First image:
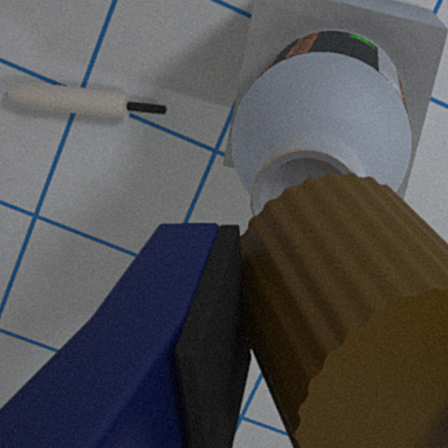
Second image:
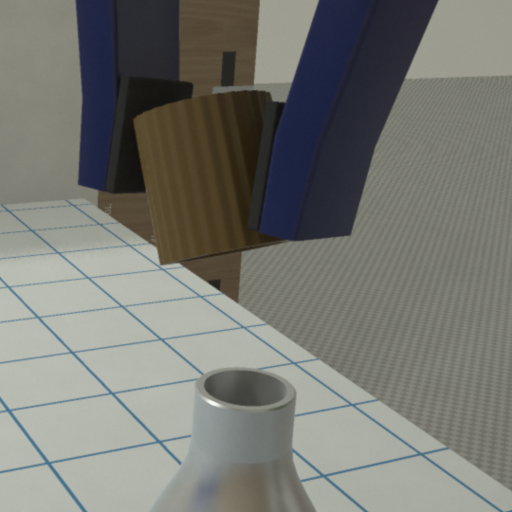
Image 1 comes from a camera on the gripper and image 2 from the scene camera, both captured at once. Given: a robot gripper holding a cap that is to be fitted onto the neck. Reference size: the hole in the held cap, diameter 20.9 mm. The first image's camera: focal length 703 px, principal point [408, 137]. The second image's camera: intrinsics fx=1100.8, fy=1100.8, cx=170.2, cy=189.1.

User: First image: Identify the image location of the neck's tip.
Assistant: [307, 202]
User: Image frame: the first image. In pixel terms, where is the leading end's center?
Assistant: [326, 262]
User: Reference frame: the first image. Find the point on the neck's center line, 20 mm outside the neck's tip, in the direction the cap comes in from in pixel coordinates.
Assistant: [295, 251]
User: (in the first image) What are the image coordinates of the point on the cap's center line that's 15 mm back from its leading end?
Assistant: [370, 327]
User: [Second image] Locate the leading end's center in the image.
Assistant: [229, 252]
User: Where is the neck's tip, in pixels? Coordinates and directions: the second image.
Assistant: [245, 387]
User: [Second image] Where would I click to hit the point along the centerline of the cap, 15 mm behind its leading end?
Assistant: [214, 173]
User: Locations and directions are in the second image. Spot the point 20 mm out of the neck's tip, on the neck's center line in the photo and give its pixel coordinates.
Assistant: [252, 289]
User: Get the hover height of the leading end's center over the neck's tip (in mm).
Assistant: 26.3 mm
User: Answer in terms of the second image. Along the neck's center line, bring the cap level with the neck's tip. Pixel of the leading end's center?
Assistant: [220, 381]
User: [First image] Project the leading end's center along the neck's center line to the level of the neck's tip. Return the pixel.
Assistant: [336, 195]
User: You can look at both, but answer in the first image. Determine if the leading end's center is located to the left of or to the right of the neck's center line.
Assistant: right
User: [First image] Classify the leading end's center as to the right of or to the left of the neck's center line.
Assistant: right
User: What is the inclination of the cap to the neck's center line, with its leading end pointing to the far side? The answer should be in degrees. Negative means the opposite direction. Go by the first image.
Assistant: -3
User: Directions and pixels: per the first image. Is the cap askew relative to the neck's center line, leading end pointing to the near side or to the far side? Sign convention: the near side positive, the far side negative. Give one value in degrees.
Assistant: 3
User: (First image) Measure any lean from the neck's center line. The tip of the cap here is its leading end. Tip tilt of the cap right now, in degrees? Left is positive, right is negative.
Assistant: +24°
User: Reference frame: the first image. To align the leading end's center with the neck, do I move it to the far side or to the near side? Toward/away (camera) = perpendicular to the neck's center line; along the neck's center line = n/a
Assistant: far side
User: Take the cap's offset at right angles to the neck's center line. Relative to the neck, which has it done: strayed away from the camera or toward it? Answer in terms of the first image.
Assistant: toward
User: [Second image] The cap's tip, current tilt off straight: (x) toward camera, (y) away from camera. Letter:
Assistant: x
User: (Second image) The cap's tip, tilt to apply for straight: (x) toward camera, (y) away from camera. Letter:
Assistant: y
